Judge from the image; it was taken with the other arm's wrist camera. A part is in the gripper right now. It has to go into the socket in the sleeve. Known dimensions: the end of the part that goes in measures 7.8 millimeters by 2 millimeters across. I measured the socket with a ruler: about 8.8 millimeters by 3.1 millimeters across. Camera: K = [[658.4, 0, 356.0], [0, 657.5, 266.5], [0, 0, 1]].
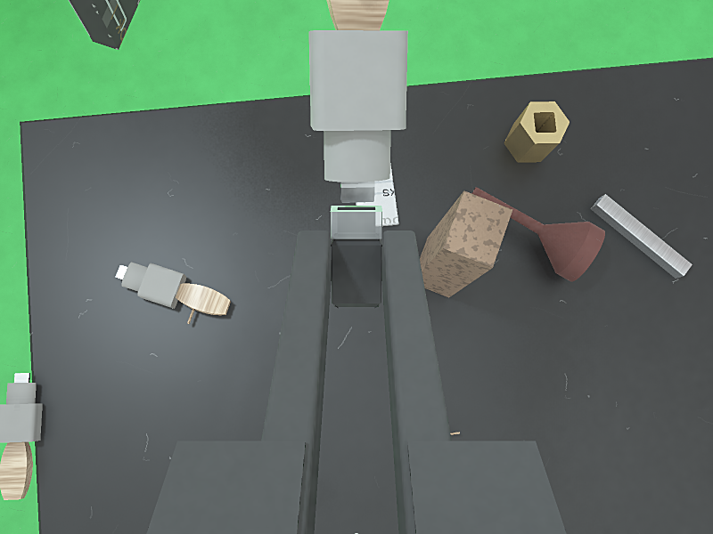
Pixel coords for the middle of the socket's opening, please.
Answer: (356, 208)
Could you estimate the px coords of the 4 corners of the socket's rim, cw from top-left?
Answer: (337, 207), (375, 207), (375, 210), (337, 210)
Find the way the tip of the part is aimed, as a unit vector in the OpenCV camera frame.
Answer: [0.00, 0.95, 0.32]
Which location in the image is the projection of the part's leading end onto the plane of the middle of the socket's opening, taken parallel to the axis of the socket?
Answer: (357, 207)
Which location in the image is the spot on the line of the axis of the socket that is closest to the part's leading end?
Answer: (356, 203)
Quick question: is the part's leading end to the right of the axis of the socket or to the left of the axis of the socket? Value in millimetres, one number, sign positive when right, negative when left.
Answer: 0.2
